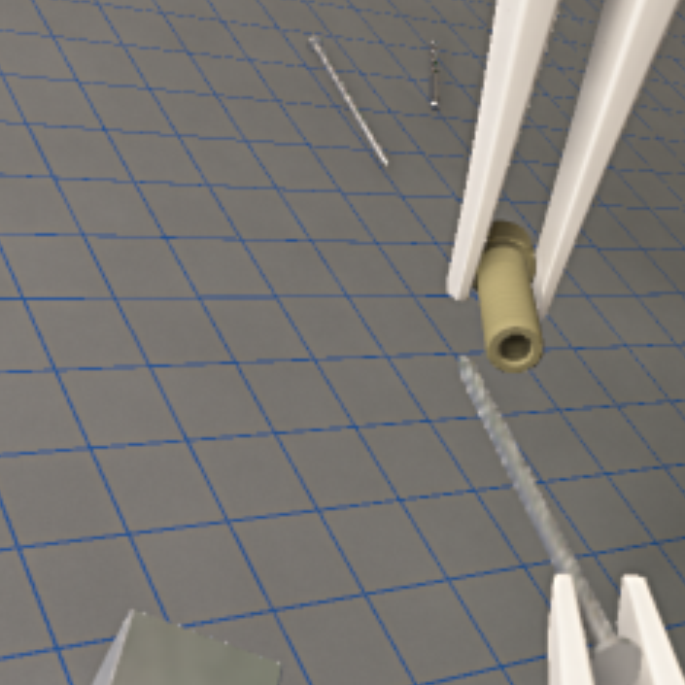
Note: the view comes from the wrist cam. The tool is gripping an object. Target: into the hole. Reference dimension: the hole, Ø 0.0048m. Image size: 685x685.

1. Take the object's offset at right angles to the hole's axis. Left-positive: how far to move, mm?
-8 mm
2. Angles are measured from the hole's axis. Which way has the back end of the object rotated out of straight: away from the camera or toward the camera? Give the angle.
Toward the camera, 3°
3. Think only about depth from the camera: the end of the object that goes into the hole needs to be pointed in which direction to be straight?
Toward the camera
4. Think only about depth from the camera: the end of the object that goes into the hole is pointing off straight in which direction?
Away from the camera
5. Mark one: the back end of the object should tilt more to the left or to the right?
left
